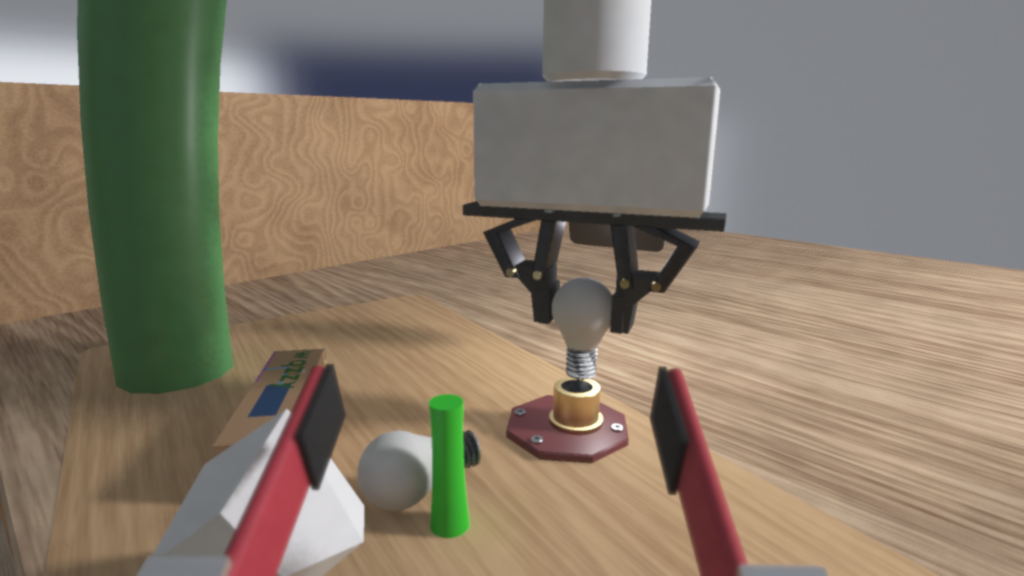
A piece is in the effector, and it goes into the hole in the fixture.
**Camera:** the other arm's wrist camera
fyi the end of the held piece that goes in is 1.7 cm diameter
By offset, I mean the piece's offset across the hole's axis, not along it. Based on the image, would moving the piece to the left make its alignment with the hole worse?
No

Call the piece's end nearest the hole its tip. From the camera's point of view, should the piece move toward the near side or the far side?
Toward the near side.

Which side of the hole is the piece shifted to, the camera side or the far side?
The far side, 6 mm.

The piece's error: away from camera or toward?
Away from the camera.
